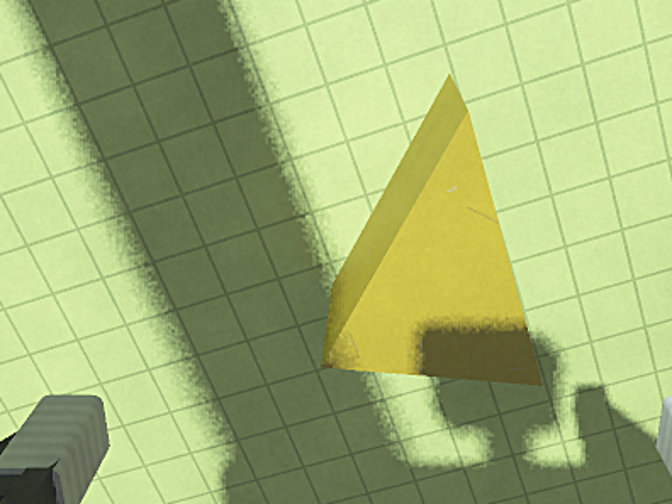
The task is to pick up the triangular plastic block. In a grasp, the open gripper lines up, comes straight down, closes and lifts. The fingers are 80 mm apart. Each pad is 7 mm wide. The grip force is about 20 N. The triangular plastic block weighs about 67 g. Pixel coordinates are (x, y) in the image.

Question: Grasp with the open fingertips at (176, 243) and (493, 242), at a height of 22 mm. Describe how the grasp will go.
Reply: A finger hits the triangular plastic block on the way in.
